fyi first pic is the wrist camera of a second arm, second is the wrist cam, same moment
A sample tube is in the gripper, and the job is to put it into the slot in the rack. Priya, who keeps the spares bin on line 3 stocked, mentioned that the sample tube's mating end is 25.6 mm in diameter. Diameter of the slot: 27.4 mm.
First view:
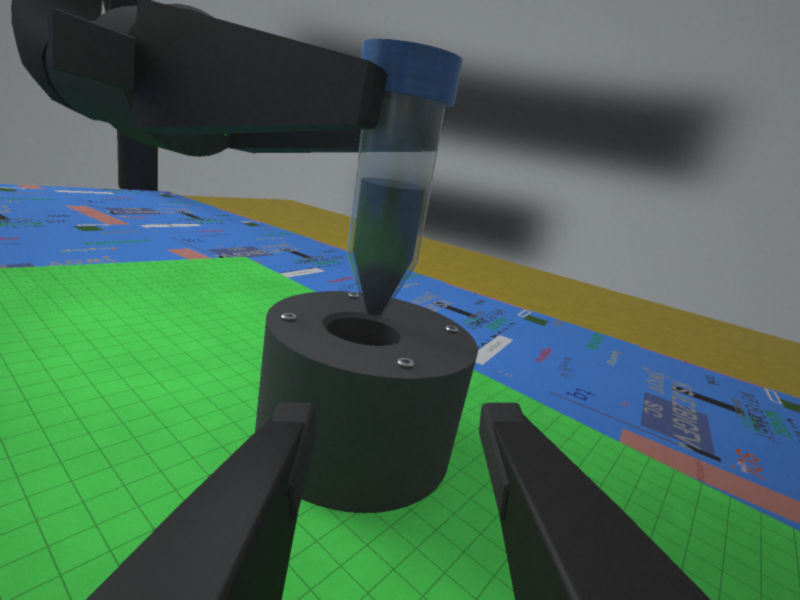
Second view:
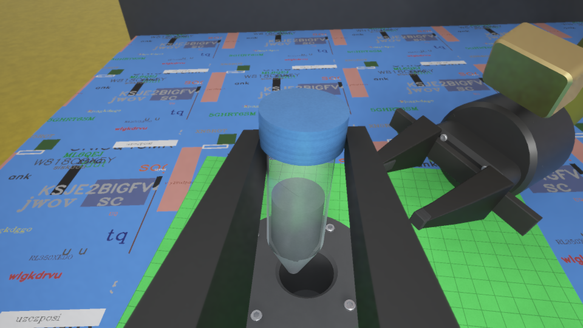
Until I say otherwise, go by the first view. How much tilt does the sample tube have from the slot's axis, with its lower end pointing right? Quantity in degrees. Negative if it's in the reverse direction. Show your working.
Lower end at (373, 314)
50 mm back along its center line: (394, 179)
If it were straight, that would be at (398, 179)
The difference has a component of 4.0 px left
At about 2.95 px/mm, that's 4.0 / 2.95 = 1.4 mm
Its back end leans asin(1.4 / 50) = 2° that way, so its lower end points right
Final answer: 2

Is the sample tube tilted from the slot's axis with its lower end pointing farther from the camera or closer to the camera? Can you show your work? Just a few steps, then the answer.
If it were straight, the sample tube would be seen about 70° from end-on
It's seen about 67° from end-on
Its back end leans 70 - 67 = 3° closer to the camera, so its lower end points farther from the camera
Final answer: farther

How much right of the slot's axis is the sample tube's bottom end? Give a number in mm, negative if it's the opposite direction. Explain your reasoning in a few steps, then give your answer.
Lower end at (373, 314), slot at (365, 327)
Gap along the axis ≈ 3.2 mm
Pushed straight in, it lands at (372, 322)
Its miss has a component of 6.6 px right
Scale that way ≈ 2.69 px/mm
Offset = 6.6 / 2.69 = 2.5 mm
Final answer: 2.5

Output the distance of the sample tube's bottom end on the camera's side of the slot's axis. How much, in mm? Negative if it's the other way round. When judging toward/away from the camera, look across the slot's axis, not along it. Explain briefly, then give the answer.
The first view: lower end at (373, 314), slot at (365, 327)
The second view: lower end at (293, 268), slot at (306, 269)
Let g be the gap along the axis, d the offset away from the first view's camera, and s the offset to the right in the first view
s ≈ 2.5 mm
In the first view it looks 5.2 mm out along the axis: 0.93 g + 0.37 d = 5.2
In the second view it looks -6.4 mm across the axis (right is positive): -0.82 d - 0.58 s = -6.4
Solving: g = 3.2 mm, d = 6.0 mm
Final answer: -6.0

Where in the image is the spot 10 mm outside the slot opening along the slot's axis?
(369, 301)

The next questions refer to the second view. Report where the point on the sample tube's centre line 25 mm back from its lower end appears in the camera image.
(295, 233)

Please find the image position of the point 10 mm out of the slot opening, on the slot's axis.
(306, 257)

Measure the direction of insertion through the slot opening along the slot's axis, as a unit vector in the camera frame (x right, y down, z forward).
[0.03, 0.79, 0.61]

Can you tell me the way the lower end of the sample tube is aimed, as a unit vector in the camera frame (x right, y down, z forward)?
[-0.04, 0.79, 0.61]

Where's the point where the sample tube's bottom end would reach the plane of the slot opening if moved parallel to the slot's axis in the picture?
(293, 272)
